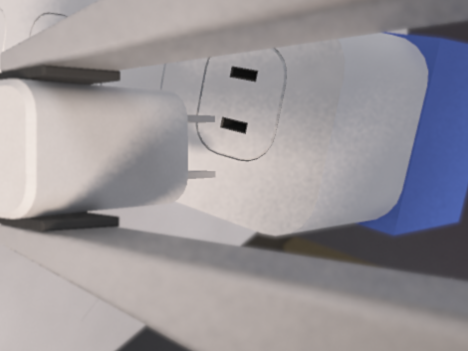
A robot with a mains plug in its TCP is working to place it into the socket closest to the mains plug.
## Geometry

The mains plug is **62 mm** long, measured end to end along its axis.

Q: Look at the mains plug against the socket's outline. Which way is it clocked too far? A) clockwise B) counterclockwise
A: B
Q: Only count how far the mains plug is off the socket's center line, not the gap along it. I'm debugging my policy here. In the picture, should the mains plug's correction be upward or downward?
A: Upward
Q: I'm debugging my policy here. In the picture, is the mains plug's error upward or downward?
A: Downward
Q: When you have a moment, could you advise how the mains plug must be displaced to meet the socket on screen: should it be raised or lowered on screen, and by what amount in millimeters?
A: Raised, 11.3 mm
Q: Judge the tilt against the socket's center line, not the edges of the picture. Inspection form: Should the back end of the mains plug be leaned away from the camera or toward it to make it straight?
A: The back end should be leaned 2° away from the camera.
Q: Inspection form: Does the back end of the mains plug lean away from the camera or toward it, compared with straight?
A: The back end leans 2° toward the camera.
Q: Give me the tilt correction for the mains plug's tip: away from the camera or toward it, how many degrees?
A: Toward the camera, 2°
